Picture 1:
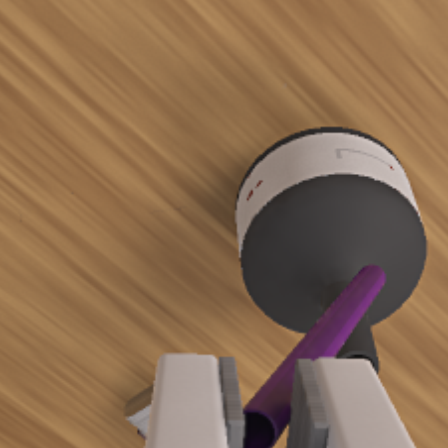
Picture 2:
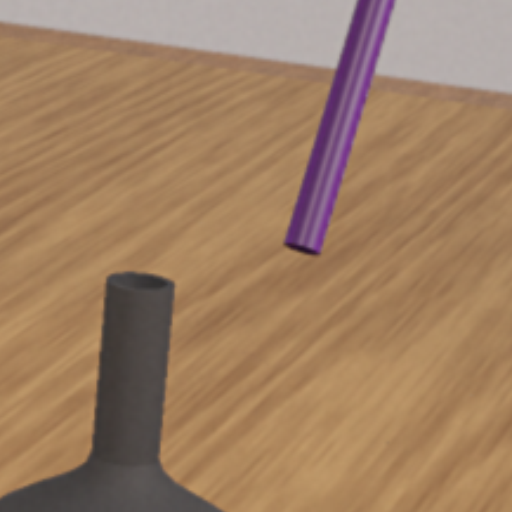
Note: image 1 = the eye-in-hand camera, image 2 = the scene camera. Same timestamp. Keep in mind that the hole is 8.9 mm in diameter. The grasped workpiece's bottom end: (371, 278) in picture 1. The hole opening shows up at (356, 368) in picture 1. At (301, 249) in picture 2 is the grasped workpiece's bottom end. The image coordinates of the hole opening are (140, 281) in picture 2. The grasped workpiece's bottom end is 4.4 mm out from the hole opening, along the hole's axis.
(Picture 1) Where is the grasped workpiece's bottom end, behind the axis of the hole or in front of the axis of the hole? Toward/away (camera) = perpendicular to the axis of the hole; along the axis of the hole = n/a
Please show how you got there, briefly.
Picture 1: tip at (371, 278), hole at (356, 368)
Picture 2: tip at (301, 249), hole at (140, 281)
Let g be the gap along the axis, d the offset away from picture 1's camera, and s the offset to the right in picture 1
s ≈ 8.3 mm
In picture 1 it looks -19.9 mm out along the axis: 0.64 g + 0.77 d - 0.02 s = -19.9
In picture 2 it looks 8.3 mm out along the axis: 0.96 g - 0.2 d - 0.2 s = 8.3
Solving: g = 4.3 mm, d = -29.2 mm
=> In front
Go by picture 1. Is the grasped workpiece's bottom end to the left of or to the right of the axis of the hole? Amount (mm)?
Right, 8.3 mm
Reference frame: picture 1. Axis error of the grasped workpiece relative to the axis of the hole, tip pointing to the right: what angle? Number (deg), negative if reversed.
10
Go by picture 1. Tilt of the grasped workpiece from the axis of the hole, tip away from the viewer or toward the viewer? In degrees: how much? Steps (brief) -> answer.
Tip at (371, 278)
50 mm back along its center line: (338, 321)
If it were straight, that would be at (407, 418)
The difference has a component of 89.0 px toward the viewer
At about 3.88 px/mm, that's 89.0 / 3.88 = 22.9 mm
Its tail end leans asin(22.9 / 50) = 27° that way, so its tip points away from the viewer
=> Away, 27°
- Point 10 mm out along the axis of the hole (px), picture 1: (361, 393)
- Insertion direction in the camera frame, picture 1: [0.03, -0.65, 0.76]
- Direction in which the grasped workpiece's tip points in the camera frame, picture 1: [0.33, -0.27, 0.90]
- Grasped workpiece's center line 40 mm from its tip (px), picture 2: (365, 36)
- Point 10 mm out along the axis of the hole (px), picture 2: (145, 224)
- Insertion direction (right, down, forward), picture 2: [-0.05, 0.97, 0.22]
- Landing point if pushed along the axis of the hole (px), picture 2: (299, 273)
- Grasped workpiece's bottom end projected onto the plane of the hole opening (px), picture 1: (368, 267)
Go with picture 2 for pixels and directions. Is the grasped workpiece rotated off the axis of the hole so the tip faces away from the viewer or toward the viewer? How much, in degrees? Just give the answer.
Toward, 27°
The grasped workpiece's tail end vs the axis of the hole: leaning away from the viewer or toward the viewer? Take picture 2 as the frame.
Away
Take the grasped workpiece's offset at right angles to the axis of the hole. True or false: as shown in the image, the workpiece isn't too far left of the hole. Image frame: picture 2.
True
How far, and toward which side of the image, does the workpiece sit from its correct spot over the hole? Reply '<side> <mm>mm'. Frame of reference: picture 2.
right 26.3mm
